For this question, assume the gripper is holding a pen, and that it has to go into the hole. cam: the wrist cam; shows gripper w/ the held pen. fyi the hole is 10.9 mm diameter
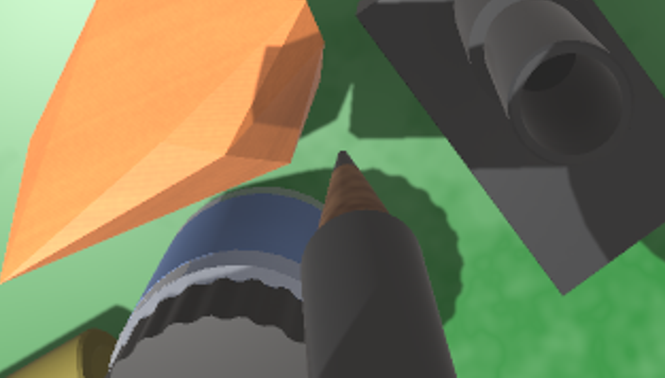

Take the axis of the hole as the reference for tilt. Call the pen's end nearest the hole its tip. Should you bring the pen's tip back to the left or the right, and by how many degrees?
The right, 5°
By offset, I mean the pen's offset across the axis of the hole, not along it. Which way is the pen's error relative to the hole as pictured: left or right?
Left
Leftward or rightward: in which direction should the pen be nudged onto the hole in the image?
Rightward
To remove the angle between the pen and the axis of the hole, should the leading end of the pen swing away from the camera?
yes
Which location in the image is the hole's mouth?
(571, 104)
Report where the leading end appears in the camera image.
(342, 154)
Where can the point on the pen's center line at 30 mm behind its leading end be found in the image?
(372, 327)
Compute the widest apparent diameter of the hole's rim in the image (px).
103 px
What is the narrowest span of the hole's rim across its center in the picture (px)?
101 px
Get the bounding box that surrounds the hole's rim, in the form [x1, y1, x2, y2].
[520, 53, 622, 155]
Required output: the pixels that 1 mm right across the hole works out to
9.5
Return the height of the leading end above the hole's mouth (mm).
0.3 mm
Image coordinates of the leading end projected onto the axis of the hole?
(571, 105)
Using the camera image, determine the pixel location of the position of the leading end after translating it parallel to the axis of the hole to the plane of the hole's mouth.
(342, 154)
